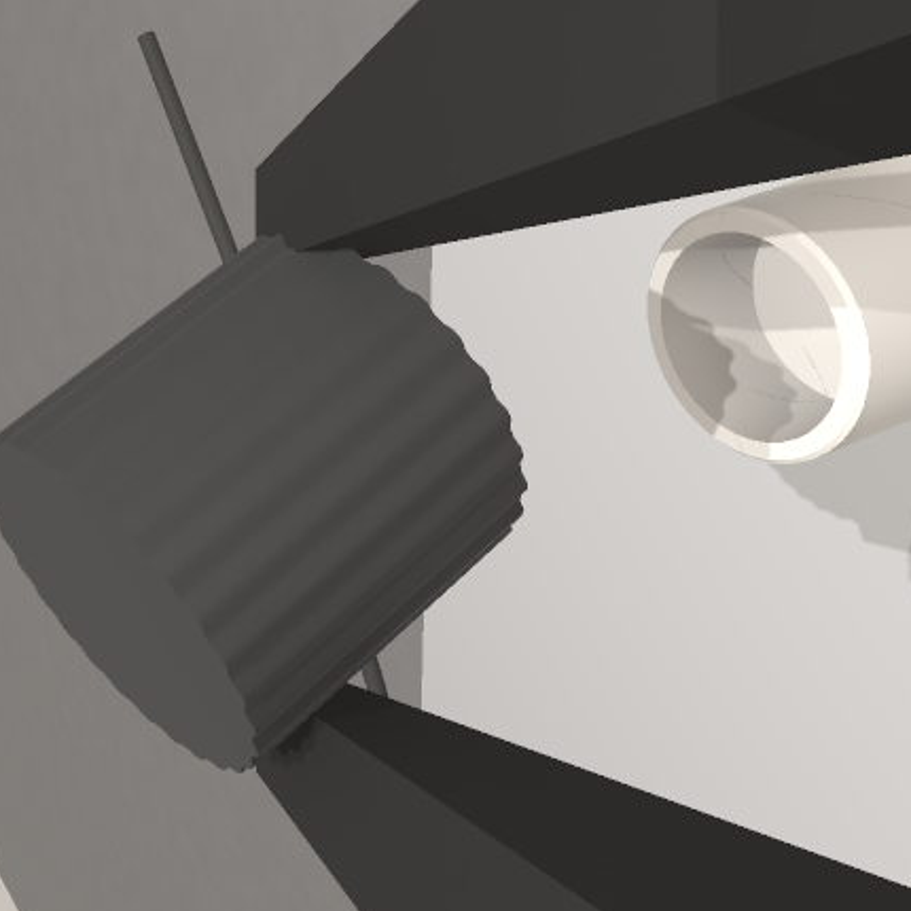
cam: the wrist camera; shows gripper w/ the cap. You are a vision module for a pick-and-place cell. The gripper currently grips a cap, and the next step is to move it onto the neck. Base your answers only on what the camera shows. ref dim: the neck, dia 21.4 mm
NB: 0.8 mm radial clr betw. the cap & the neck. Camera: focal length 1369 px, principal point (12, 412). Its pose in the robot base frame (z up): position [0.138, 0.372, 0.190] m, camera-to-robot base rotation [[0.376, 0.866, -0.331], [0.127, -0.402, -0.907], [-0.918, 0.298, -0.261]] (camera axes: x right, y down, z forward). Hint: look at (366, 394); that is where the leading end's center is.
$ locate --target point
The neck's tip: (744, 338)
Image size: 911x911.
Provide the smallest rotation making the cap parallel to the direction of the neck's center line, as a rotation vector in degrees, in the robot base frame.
[-4, -18, 0]
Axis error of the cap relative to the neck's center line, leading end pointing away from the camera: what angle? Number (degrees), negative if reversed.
0.9
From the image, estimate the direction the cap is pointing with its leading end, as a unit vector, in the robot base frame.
[-0.31, 0.06, -0.95]
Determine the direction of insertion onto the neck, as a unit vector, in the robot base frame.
[0.00, 0.00, -1.00]
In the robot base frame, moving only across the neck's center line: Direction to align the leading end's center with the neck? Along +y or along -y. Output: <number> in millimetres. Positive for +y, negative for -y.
-2.2
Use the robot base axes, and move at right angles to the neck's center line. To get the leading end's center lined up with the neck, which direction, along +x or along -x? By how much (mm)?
5.3 mm +x
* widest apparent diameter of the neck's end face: 260 px
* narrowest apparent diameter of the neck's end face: 195 px
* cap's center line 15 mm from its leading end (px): (218, 516)
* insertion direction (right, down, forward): [0.92, -0.30, 0.26]
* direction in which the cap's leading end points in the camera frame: [0.76, -0.57, 0.29]
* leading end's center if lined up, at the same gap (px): (388, 468)
